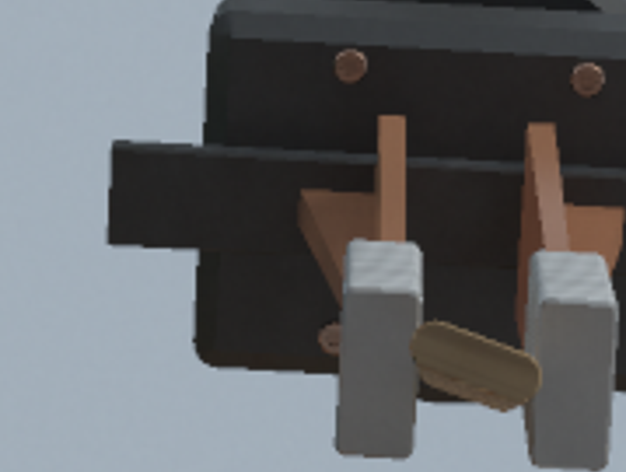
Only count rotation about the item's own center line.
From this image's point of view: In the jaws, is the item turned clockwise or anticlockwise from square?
Clockwise

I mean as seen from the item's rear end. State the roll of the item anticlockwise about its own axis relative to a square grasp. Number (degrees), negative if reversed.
17

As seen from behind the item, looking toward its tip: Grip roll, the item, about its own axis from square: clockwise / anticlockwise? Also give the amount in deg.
Anticlockwise, 17°
